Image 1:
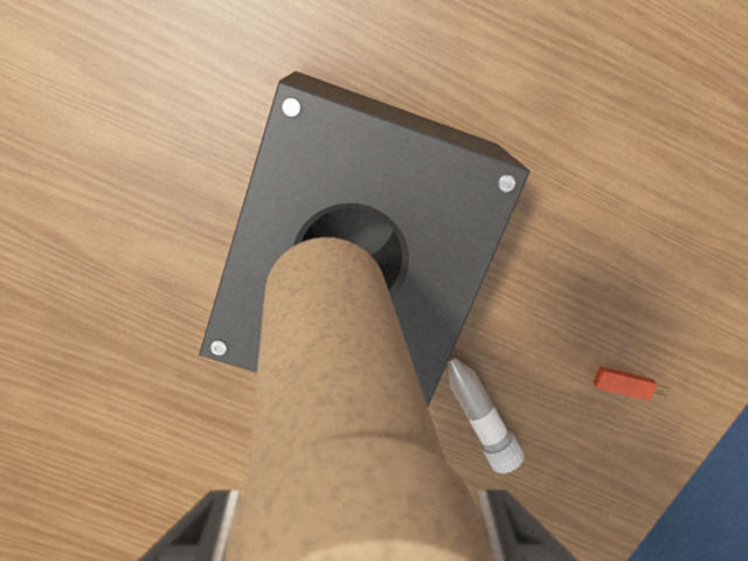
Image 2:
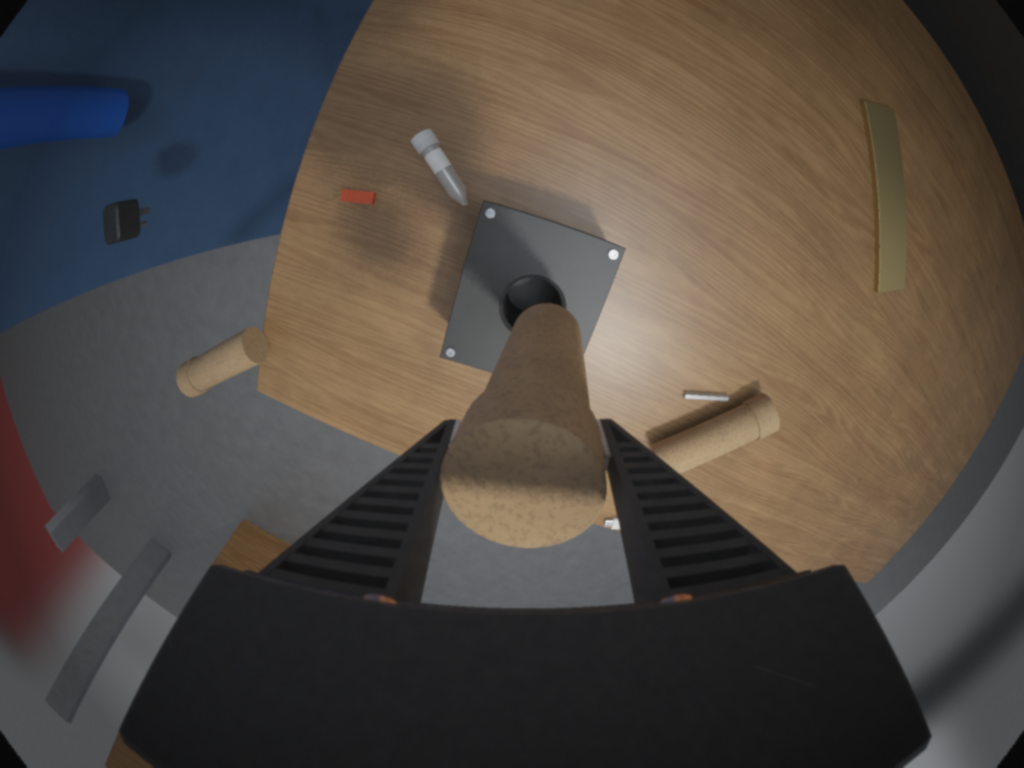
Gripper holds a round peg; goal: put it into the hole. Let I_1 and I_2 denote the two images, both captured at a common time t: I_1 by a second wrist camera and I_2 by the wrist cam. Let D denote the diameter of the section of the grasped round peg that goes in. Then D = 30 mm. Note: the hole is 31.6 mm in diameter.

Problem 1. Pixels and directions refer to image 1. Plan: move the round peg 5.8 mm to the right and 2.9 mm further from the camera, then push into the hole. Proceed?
Not yet. Swing the round peg's rear end 6° to the left, pivoting on its leading end. Then make that move, and guide it straight in.
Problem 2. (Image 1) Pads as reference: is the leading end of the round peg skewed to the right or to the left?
Left
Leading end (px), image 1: [326, 294]
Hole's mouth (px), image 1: [350, 260]
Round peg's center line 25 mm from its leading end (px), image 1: [331, 340]
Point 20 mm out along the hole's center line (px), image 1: [349, 283]
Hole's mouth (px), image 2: [532, 307]
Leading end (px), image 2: [546, 336]
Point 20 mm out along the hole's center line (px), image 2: [533, 318]
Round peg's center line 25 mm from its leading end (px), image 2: [543, 356]
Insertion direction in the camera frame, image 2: [0.03, -0.44, 0.90]
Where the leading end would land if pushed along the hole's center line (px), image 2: [543, 314]
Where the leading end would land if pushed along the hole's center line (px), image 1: [332, 249]
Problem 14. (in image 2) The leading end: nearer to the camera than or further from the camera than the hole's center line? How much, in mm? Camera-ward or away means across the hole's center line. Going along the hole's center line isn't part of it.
Further, 4.0 mm
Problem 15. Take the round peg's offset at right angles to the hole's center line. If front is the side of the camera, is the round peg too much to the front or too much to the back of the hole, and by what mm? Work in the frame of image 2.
Too much to the back, 4.0 mm.
